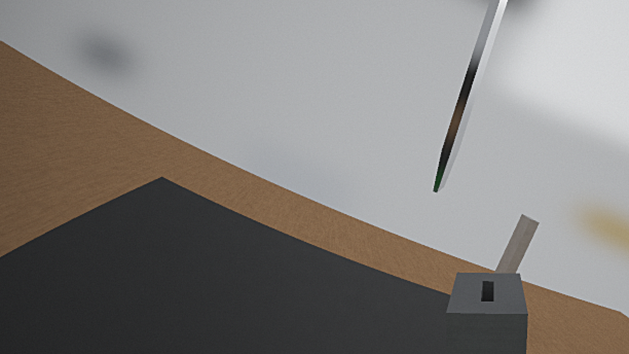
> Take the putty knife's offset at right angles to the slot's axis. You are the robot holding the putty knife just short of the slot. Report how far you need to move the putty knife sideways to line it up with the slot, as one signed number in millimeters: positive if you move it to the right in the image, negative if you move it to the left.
+10 mm
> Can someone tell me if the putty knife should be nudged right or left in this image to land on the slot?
It should be nudged right.
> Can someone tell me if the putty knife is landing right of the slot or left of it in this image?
It's landing left of it.
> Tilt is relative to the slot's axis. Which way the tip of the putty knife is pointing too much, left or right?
It points too much to the left.
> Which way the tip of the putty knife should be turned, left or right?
It should be turned to the right.
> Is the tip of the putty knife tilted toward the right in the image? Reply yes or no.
no
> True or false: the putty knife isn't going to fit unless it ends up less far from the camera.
False
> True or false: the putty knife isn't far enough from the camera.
True
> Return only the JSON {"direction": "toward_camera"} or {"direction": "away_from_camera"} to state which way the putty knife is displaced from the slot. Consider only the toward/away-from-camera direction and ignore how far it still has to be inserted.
{"direction": "toward_camera"}
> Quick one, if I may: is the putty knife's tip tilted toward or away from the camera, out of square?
Away
